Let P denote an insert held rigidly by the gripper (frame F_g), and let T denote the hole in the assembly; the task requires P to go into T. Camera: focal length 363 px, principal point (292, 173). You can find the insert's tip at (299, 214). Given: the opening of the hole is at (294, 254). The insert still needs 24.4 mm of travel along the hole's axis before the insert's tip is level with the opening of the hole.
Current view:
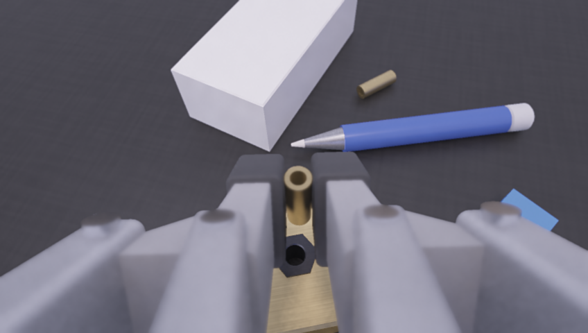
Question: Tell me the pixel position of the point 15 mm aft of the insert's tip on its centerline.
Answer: (298, 185)
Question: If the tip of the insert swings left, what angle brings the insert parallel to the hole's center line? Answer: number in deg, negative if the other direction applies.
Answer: 0
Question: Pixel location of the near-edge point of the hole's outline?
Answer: (295, 264)
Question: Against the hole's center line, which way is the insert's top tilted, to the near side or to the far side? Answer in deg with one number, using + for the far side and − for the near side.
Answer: 0
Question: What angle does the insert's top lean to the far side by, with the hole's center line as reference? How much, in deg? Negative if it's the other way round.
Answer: 0
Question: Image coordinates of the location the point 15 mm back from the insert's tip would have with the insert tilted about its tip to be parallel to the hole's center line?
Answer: (298, 186)
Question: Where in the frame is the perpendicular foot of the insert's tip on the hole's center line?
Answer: (292, 223)
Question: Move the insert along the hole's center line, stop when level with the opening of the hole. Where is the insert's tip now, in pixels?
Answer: (300, 246)
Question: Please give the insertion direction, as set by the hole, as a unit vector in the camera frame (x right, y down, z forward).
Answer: [0.03, 0.52, 0.85]
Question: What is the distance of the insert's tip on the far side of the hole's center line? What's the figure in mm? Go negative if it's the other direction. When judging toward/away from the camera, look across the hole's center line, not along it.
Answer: 2.4
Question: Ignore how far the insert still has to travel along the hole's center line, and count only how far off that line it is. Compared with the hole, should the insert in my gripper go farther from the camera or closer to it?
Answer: It should go closer to the camera.
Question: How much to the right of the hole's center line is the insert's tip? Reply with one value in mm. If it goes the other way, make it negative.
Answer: 1.8
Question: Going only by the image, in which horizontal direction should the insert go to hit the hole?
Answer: Leftward
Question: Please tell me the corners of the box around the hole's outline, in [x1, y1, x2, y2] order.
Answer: [284, 244, 305, 264]
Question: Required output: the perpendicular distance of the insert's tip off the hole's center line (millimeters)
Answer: 2.9 mm
